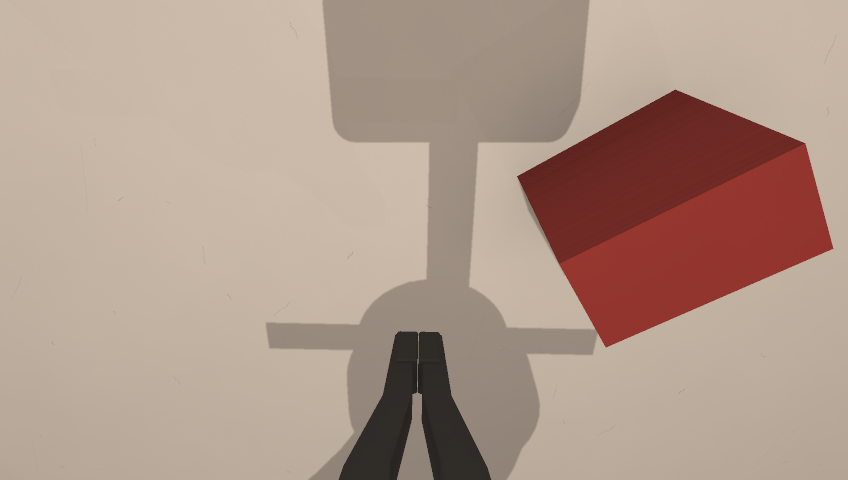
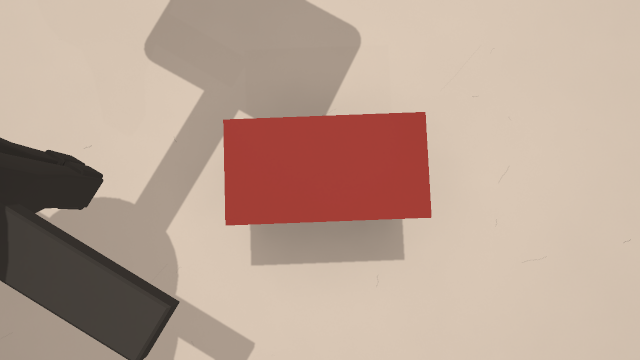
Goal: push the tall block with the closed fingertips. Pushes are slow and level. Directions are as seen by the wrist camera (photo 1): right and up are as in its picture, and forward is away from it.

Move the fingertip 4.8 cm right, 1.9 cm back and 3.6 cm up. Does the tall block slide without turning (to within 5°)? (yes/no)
no
